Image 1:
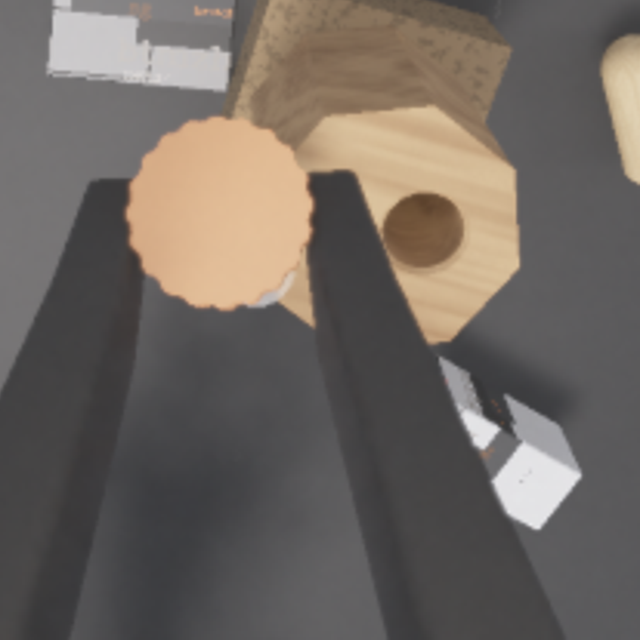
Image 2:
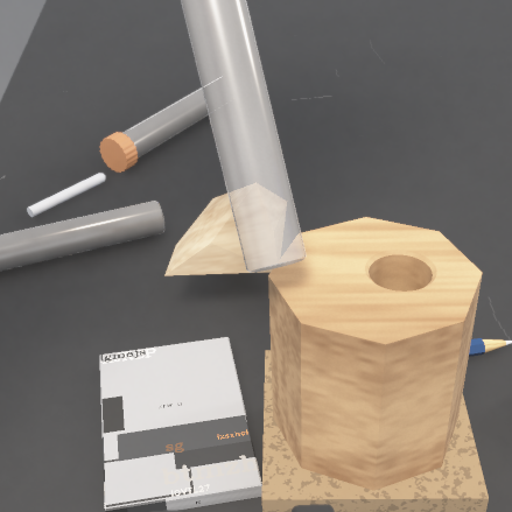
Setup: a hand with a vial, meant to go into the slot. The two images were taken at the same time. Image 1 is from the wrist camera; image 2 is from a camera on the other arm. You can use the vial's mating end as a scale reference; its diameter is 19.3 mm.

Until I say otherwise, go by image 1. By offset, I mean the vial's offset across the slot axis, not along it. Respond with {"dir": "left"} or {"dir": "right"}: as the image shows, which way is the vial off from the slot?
{"dir": "left"}
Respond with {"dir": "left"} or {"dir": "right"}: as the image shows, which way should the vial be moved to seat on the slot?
{"dir": "right"}
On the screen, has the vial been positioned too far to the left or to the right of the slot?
It has been positioned too far to the left.
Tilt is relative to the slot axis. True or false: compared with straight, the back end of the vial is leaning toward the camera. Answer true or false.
true
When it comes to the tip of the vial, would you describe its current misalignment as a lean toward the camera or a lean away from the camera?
Away
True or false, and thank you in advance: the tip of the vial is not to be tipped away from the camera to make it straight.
True
